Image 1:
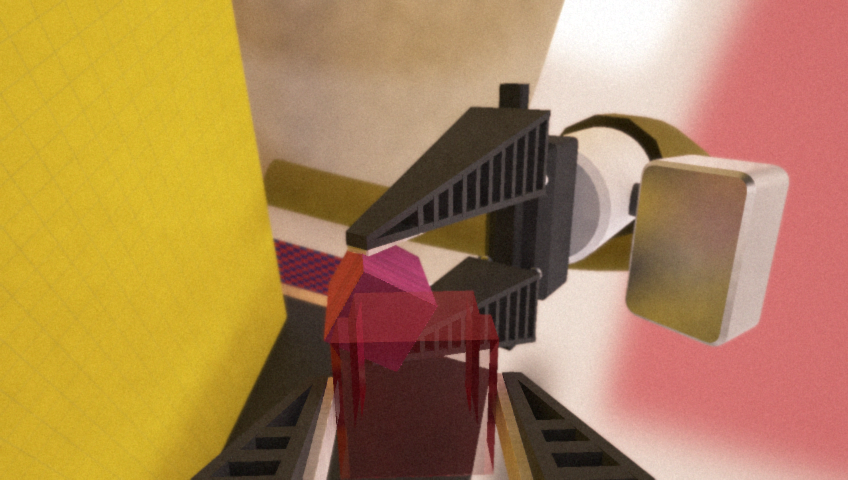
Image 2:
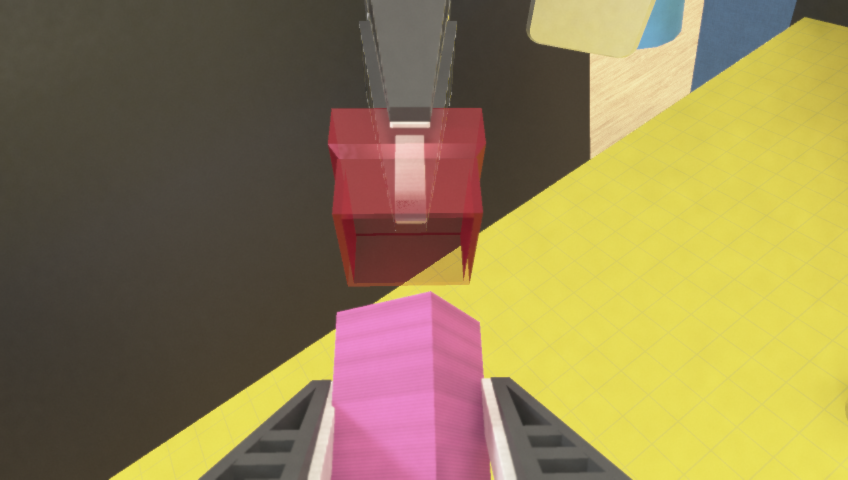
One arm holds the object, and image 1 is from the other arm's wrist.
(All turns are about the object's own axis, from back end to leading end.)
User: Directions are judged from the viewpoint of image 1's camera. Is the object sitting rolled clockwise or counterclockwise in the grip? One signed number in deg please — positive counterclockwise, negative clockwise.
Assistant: -31
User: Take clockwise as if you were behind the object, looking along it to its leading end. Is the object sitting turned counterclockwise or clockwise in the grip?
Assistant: Counterclockwise
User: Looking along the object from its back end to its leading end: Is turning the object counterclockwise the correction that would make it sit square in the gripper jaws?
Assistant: No
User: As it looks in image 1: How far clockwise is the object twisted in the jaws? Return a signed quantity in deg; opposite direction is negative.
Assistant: 31
